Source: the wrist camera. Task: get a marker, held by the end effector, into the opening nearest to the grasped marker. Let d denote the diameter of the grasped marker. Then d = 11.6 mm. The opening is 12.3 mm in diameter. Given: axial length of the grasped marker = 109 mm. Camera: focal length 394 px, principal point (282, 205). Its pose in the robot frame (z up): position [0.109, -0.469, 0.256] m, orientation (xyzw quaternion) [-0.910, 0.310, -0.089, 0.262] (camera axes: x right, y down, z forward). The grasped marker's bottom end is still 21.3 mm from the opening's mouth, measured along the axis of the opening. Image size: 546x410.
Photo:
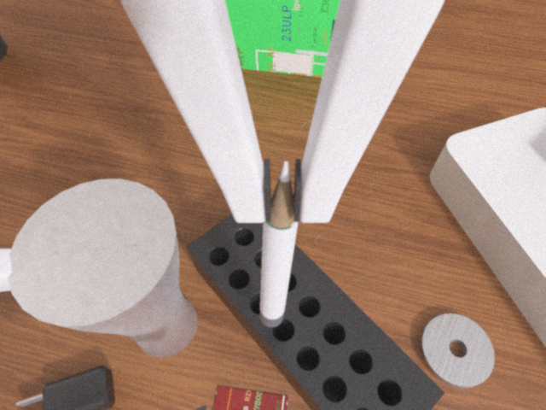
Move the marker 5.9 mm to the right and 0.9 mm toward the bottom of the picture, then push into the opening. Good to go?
No. Swing the marker's tail end 3 degrees to the left and 6 degrees toward the bottom of the picture, pivoting on its leading end. Then make that move, and slide it straight in.
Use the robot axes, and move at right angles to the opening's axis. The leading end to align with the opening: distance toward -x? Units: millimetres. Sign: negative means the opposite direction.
-4.1
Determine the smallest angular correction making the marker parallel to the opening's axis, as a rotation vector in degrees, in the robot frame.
[3, -6, 0]
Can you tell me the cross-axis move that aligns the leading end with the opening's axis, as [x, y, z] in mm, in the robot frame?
[4.1, -4.4, 0.0]
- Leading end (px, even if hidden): (271, 316)
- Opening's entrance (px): (283, 329)
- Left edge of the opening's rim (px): (272, 329)
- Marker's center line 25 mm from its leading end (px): (273, 294)
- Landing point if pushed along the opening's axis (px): (272, 328)
